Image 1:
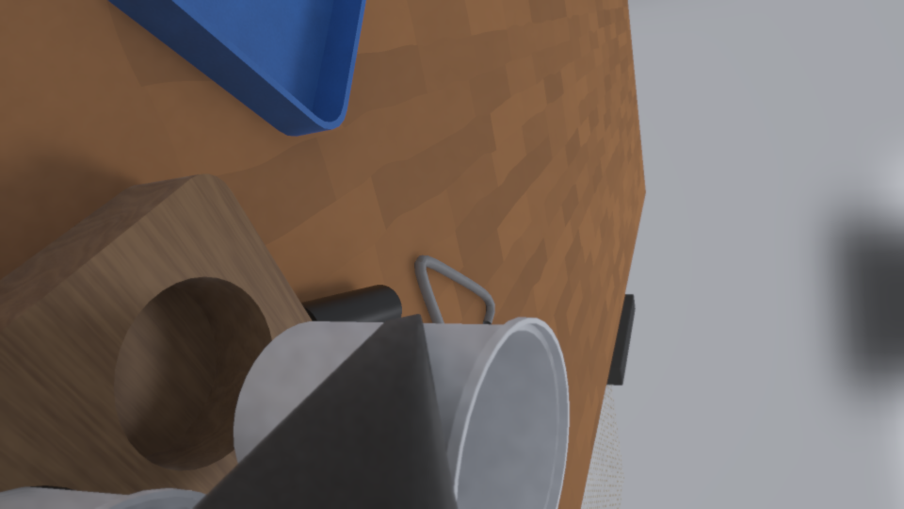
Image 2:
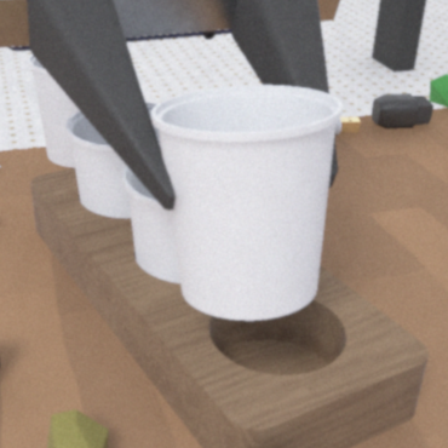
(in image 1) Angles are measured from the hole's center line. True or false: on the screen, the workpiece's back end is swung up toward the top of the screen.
False
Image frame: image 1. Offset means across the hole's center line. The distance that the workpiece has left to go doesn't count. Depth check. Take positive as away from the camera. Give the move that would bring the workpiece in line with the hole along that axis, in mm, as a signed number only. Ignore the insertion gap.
-11
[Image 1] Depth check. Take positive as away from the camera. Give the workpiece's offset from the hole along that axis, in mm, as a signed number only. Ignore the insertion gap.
+11
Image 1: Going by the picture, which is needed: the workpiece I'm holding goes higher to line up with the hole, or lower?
higher
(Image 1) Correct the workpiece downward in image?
No
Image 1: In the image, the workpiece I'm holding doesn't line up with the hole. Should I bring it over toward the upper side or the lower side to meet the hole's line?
upper
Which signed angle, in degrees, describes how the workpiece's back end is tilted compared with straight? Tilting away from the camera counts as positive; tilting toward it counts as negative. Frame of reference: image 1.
-5°
